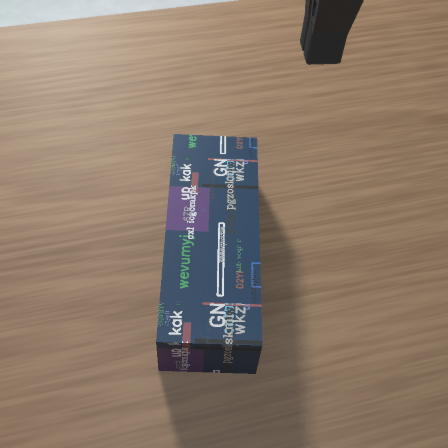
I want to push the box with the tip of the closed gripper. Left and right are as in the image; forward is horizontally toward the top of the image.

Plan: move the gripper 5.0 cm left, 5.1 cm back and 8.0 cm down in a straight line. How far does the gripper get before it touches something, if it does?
All the way
